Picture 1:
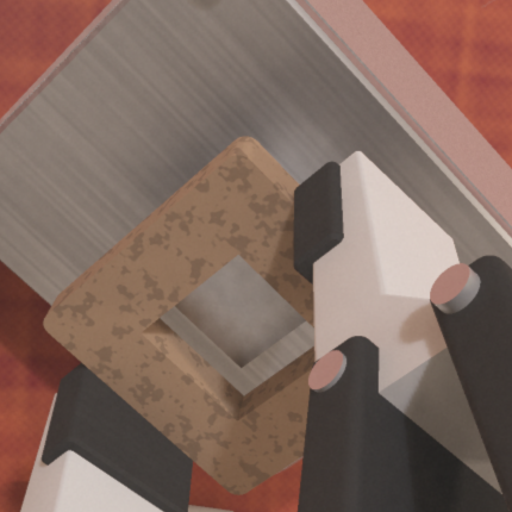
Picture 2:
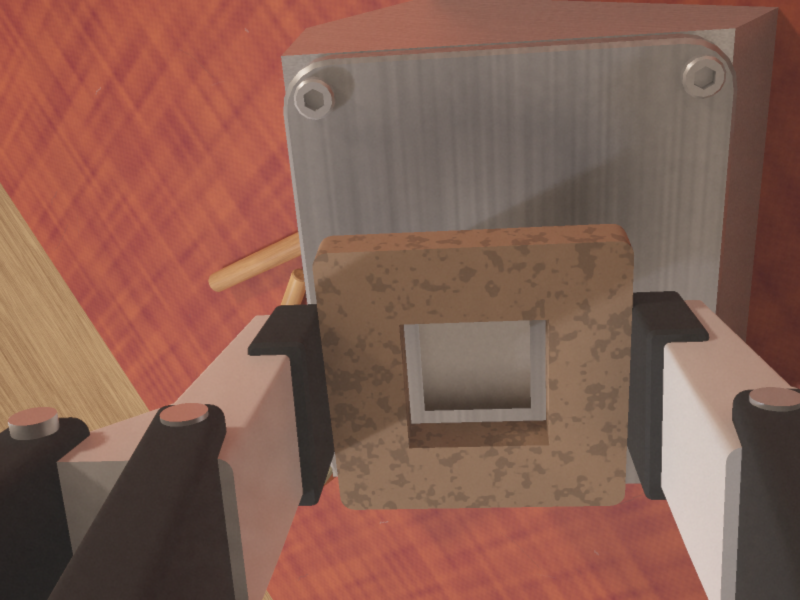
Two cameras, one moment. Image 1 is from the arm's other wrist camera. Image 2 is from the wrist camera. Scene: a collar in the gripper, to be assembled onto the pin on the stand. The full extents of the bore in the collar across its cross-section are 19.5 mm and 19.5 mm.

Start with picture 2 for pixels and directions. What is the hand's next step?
It's lined up and straight, so slide it straight on.
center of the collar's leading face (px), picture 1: [244, 318]
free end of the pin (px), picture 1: [241, 305]
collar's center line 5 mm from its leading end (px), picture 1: [239, 336]
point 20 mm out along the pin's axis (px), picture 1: [218, 385]
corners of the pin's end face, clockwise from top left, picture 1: [167, 299], [242, 238], [317, 312], [241, 368]
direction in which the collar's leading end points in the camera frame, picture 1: [0.16, -0.54, 0.82]
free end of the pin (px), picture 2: [475, 363]
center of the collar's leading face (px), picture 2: [475, 363]
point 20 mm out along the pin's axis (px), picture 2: [476, 442]
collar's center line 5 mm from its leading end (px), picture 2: [476, 381]
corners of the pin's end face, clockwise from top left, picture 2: [418, 316], [529, 313], [530, 408], [424, 411]
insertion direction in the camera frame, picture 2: [0.07, -0.43, 0.90]
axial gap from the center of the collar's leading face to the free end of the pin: 0.0019 m
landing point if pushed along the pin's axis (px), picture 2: [475, 356]
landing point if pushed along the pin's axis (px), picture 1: [246, 311]
